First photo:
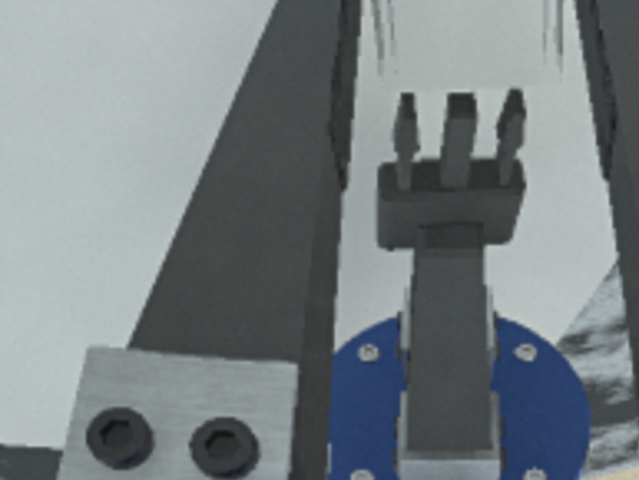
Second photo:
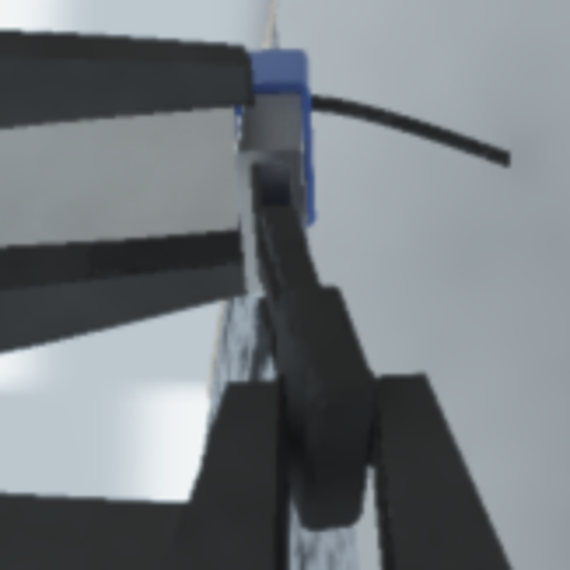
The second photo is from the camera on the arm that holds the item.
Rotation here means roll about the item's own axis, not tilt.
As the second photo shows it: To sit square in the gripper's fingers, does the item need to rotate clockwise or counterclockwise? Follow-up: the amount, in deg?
counterclockwise, 6°

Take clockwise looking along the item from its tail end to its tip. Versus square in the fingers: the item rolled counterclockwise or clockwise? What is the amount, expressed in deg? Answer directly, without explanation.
clockwise, 6°
